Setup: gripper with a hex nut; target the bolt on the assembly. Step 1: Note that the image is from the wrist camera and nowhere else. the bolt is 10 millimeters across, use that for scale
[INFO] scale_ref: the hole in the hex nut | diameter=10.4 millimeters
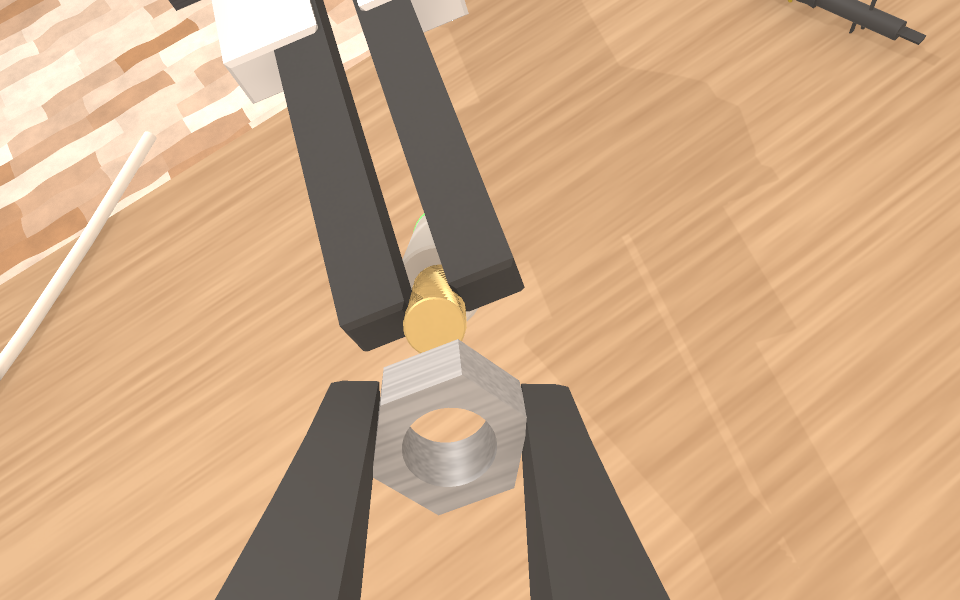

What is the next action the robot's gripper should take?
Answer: Tilt the hex nut's back end 3.4 degrees left and 10.5 degrees closer to the camera, pivoting on its leading end. Shift the hex nut 2.4 mm left and 2.2 mm closer to the camera. Then slide it straight on.

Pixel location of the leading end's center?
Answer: [446, 406]

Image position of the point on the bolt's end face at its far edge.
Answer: [432, 357]

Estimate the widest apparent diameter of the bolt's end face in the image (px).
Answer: 62

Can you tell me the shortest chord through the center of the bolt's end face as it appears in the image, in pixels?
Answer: 59

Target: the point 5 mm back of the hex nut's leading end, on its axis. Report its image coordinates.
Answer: [448, 430]

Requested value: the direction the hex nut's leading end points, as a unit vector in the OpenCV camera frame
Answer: [-0.08, -0.41, 0.91]

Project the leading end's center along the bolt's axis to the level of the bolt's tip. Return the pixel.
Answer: [449, 342]
